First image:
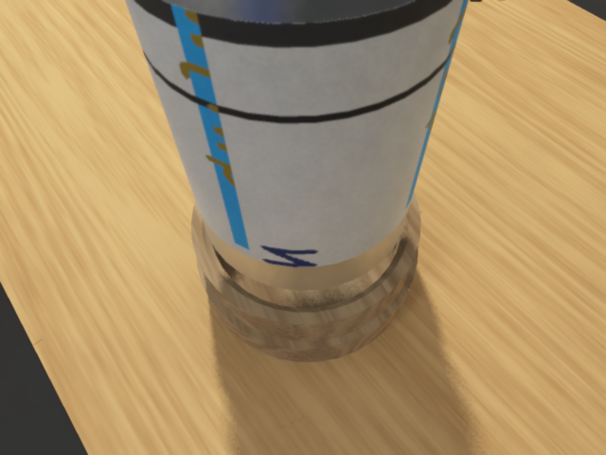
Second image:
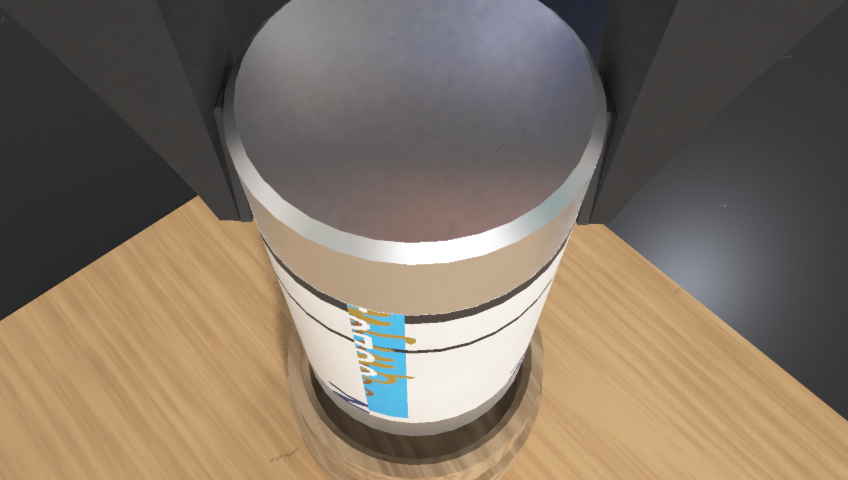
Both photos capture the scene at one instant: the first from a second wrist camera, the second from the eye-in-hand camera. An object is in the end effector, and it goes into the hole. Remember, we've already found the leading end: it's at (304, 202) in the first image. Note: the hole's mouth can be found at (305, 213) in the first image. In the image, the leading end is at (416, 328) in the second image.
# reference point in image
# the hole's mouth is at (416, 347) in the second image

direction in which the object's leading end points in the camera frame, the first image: [0.02, 0.55, 0.83]
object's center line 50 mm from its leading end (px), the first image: (299, 48)
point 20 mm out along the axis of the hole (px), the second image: (416, 314)

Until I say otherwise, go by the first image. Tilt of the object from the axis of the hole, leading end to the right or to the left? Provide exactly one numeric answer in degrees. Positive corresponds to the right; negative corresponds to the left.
-1

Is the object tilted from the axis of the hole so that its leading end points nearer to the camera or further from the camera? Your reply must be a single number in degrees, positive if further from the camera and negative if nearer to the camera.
-3

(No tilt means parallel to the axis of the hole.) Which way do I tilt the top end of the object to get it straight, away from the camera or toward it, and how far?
Toward the camera, 3 degrees
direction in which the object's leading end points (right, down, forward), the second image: [-0.01, 0.49, 0.87]
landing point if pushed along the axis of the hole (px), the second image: (415, 342)
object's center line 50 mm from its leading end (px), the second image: (415, 231)
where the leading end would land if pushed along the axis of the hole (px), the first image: (305, 218)
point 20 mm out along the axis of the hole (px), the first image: (303, 173)

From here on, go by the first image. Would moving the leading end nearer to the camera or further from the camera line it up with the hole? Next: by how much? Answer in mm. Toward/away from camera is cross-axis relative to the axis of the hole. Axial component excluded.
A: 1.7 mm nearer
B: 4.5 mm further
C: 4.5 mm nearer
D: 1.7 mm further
D

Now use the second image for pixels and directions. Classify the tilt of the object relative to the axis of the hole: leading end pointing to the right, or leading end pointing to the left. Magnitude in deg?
0°

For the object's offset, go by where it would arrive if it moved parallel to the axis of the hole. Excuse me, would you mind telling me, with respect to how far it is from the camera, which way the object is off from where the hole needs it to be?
Too far from the camera

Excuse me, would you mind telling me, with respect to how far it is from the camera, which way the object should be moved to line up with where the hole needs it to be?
Nearer the camera
